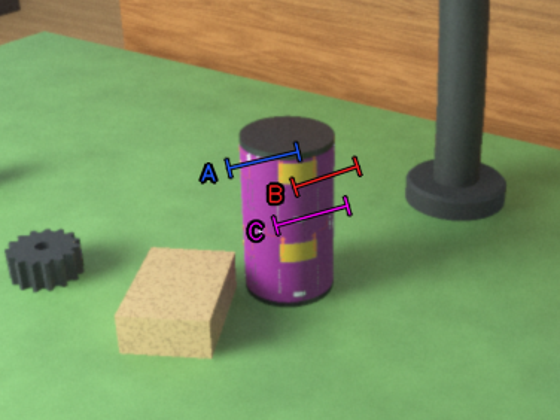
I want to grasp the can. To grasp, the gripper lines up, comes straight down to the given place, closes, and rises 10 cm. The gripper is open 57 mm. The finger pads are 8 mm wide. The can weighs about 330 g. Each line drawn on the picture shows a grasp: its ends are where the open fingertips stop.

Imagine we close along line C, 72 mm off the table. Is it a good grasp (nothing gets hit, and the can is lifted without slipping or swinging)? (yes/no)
no
